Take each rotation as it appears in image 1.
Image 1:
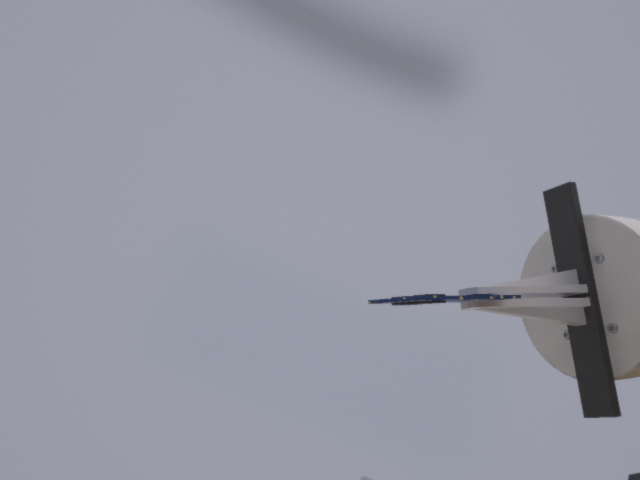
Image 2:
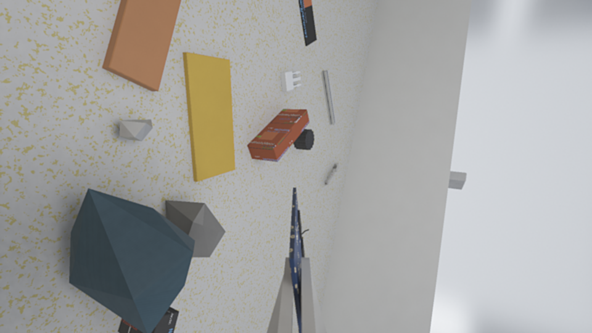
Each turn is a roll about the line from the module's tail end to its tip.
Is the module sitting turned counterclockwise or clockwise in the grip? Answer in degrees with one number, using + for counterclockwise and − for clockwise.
-7
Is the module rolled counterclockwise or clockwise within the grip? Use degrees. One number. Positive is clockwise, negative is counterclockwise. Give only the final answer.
7
